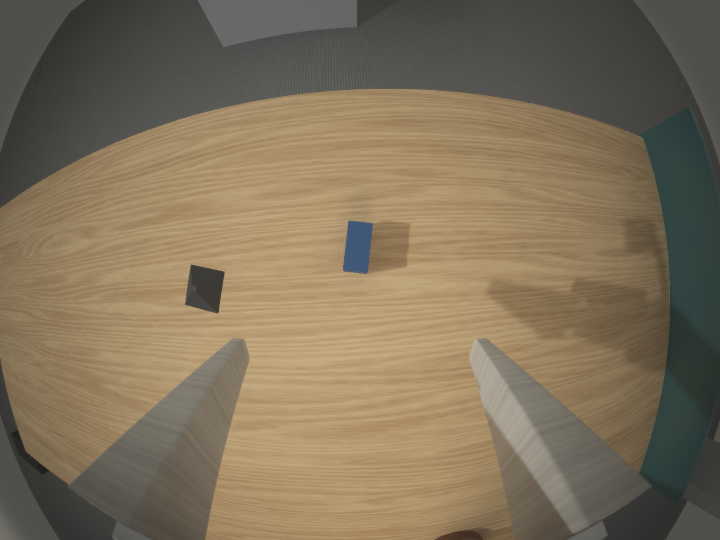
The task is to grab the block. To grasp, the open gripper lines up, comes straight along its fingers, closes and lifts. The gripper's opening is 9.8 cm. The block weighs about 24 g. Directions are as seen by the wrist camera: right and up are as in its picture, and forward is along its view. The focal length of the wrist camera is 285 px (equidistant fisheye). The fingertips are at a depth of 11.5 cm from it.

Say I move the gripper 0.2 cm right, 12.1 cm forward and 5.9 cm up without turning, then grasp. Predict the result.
It's held firmly, and lifts cleanly.

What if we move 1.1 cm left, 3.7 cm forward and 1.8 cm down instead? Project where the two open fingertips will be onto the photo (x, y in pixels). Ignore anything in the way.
[256, 361] and [428, 363]

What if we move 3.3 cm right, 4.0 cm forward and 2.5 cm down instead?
[331, 373] and [493, 366]
